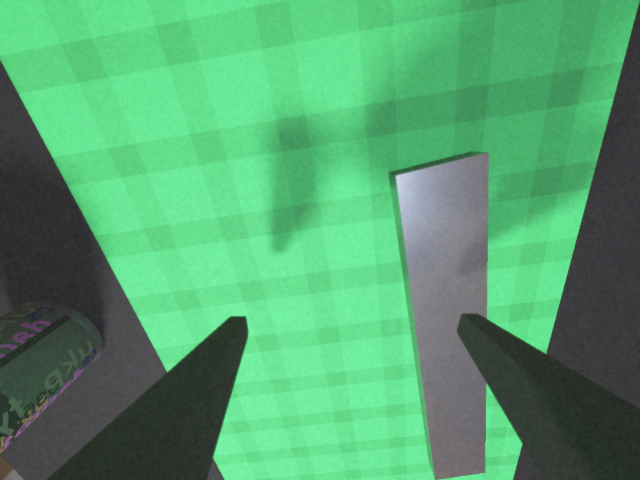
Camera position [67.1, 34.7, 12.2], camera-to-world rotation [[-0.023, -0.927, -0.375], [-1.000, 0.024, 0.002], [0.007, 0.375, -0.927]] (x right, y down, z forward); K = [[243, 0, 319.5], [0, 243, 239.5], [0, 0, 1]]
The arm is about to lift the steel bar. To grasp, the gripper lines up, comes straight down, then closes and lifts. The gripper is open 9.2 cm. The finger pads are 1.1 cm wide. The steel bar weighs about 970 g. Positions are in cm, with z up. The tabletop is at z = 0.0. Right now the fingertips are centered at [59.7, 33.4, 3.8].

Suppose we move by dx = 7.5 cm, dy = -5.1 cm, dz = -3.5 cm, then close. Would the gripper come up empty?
Yes.

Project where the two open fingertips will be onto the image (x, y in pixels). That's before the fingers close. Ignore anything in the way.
[360, 136] and [563, 135]

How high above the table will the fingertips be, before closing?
0.3 cm
